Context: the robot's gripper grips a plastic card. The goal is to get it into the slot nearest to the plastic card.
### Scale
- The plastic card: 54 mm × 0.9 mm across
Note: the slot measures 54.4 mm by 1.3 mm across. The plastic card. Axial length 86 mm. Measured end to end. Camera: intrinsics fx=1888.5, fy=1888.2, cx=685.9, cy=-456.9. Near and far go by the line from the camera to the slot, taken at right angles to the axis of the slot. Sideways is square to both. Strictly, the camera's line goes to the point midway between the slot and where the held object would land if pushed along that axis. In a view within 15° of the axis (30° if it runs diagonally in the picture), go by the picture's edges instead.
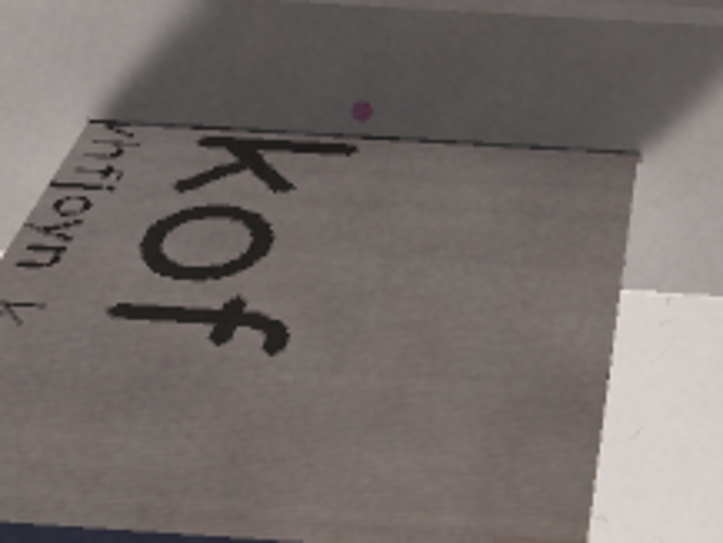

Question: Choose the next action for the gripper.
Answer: It's lined up and straight, so slide it straight in.
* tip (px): (361, 141)
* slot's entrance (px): (362, 140)
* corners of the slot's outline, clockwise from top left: (98, 119), (630, 151), (630, 162), (99, 130)
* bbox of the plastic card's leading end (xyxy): [102, 122, 623, 161]
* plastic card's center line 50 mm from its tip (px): (210, 537)
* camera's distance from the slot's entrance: 19.6 cm
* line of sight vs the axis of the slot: 35°
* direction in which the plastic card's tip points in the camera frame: [0.05, -0.26, 0.96]
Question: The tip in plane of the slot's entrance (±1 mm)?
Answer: yes
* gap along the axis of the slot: 0.2 mm
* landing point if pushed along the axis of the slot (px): (361, 140)
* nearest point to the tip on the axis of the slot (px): (362, 141)
